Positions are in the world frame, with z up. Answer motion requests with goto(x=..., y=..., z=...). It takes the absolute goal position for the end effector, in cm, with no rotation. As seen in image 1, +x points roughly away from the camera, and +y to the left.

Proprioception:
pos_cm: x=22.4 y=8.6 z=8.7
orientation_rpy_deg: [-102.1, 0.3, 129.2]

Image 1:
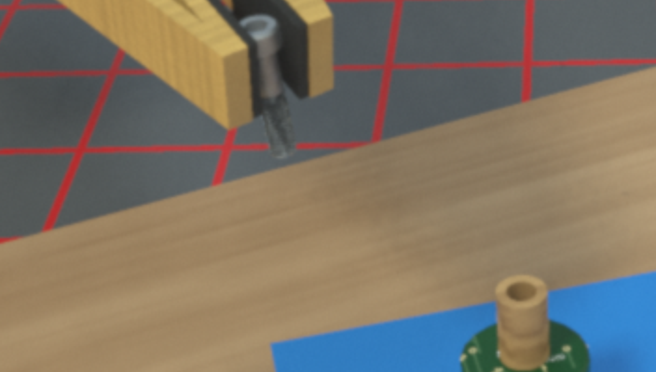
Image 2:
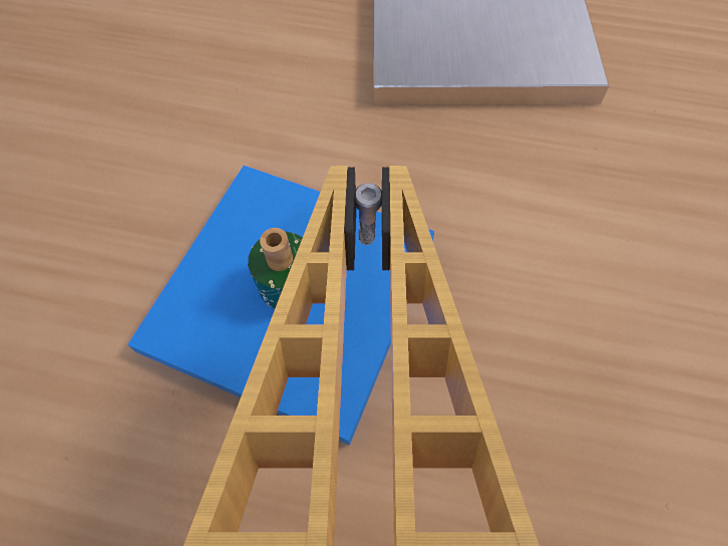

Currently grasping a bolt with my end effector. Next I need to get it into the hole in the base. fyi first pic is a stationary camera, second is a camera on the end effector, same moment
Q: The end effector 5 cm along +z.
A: goto(x=22.4, y=8.6, z=13.7)
